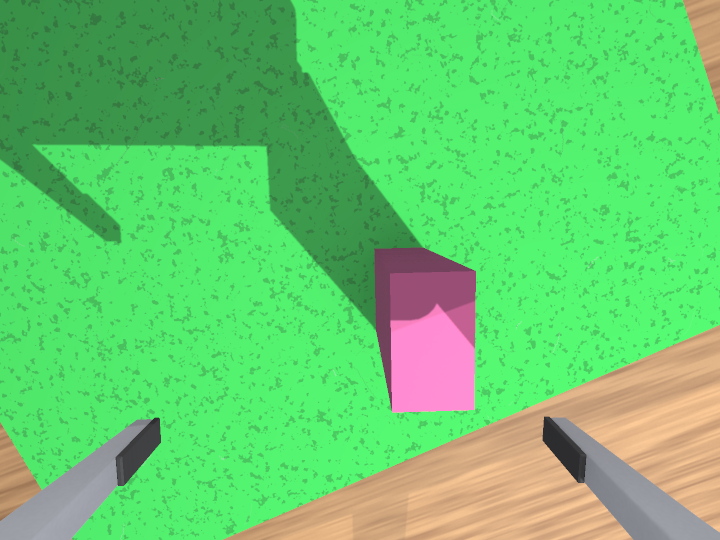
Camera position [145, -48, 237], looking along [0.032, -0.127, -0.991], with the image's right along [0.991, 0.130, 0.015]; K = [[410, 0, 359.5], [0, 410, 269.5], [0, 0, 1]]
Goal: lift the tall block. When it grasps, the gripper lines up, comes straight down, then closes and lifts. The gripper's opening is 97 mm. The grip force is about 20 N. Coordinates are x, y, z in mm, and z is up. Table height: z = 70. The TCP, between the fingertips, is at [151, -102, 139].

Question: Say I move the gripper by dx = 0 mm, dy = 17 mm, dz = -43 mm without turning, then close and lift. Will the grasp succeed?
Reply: Yes
